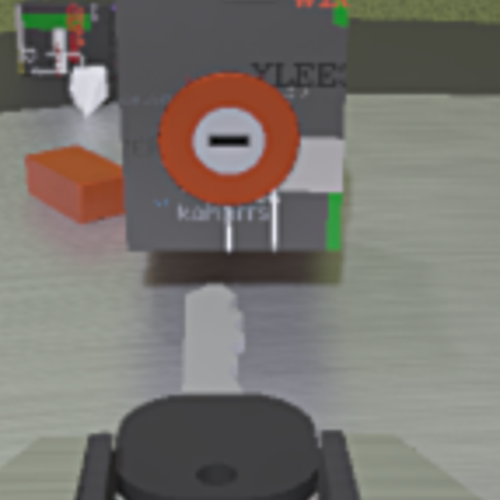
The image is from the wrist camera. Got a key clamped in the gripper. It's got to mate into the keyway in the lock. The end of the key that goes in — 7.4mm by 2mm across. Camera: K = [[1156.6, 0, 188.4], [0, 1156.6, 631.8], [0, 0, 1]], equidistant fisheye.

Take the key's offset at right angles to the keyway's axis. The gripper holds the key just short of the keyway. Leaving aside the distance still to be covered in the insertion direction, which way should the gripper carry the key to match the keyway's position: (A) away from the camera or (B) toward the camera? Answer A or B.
A
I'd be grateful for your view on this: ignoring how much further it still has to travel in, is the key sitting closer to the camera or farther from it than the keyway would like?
closer
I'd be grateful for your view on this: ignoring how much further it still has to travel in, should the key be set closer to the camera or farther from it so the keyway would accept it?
farther
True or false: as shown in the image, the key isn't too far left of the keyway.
False
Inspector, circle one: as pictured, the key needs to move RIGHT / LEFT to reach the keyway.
Right
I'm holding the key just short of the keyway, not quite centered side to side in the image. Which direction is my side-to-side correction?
Rightward.
